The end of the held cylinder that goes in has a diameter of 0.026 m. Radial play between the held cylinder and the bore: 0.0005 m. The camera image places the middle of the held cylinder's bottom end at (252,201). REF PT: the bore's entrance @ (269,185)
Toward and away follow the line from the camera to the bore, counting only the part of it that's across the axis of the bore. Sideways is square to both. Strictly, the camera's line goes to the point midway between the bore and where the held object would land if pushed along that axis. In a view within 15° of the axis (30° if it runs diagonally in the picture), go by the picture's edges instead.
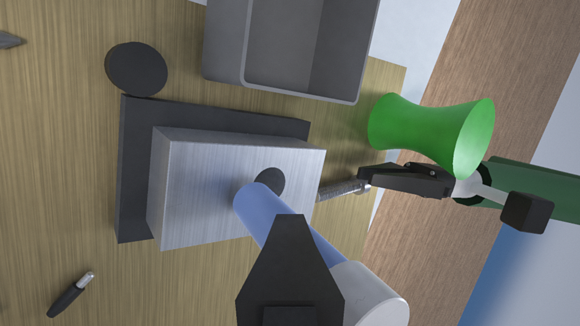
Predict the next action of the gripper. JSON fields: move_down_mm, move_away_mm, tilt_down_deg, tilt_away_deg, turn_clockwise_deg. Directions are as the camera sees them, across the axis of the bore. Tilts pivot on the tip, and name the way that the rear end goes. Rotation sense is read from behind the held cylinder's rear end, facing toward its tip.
{"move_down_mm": -14.5, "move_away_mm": 10.1, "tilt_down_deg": -5, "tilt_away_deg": 5, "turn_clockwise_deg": 0}
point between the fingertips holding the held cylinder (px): (289,245)
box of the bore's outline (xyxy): [251, 167, 285, 204]
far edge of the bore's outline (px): (280,194)
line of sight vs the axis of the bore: 40°
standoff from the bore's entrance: 8 mm
